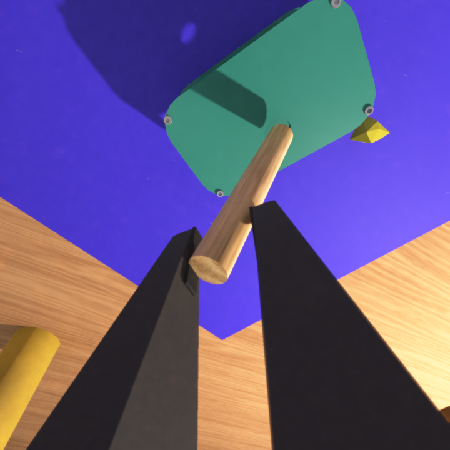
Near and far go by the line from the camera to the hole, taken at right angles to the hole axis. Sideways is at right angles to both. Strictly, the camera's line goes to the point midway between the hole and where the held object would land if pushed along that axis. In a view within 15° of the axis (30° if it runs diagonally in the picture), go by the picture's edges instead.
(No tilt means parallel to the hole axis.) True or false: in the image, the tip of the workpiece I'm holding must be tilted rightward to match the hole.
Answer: False
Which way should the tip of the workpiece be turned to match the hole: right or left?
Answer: Left
